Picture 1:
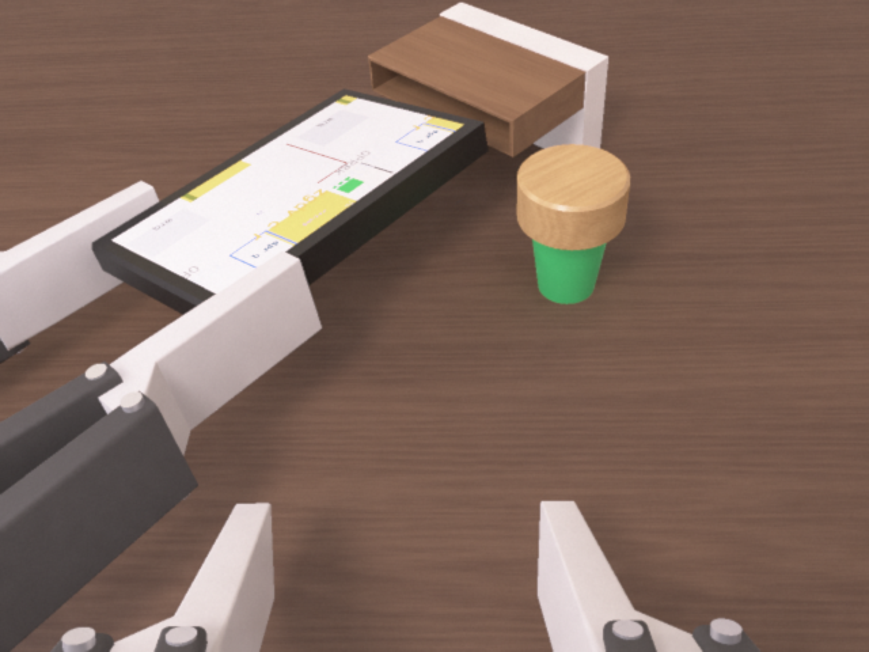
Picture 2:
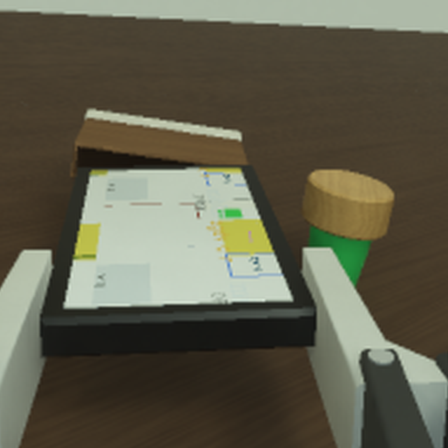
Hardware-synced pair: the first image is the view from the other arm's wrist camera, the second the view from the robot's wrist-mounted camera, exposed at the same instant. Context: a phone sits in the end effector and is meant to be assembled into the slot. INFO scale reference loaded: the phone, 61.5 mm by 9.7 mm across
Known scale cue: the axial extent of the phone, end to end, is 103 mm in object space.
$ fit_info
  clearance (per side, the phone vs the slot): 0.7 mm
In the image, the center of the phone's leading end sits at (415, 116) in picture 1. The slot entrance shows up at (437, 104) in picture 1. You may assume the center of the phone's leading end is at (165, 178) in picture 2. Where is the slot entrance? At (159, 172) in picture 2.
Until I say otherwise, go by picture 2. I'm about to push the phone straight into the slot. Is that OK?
No. Swing the phone's tail end 3 deg left, pivoting on its leading end. Twist it 9 deg clockwise, as seen from its tail end. Shift the phone 2.3 mm left and 2.3 mm farther from the camera. Then slide it straight in.
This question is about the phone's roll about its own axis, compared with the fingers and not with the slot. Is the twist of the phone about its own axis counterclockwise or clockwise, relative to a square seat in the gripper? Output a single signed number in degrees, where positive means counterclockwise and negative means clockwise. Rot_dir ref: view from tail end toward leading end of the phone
0
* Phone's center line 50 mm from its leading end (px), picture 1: (301, 192)
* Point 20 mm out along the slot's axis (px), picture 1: (394, 131)
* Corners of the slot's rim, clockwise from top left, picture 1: (370, 60), (509, 122), (509, 153), (373, 89)
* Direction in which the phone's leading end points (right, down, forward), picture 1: [0.65, -0.57, 0.50]
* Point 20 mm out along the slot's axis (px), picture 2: (158, 191)
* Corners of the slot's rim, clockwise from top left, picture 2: (77, 146), (245, 170), (240, 198), (73, 174)
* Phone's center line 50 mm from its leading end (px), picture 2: (171, 236)
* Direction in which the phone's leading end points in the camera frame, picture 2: [-0.08, -0.24, 0.97]
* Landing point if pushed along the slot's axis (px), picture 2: (166, 167)
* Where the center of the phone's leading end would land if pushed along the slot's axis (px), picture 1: (441, 100)
